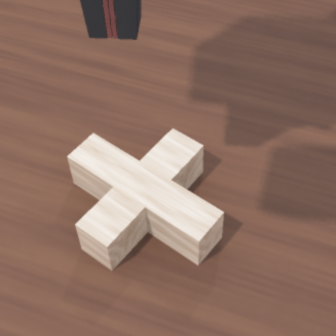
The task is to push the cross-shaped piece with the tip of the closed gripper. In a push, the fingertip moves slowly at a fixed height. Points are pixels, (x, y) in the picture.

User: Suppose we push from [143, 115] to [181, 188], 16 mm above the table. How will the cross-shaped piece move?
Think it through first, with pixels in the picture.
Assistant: In the picture, it goes mostly down.
The center of mass is at [143, 196]. Projected to the push's height, it's at [143, 190].
The push's line passes right of the center of mass.
Pushing down, right of the center of mass, turns it clockwise.
Answer: It slides, and turns clockwise by about 45° (seen from above).
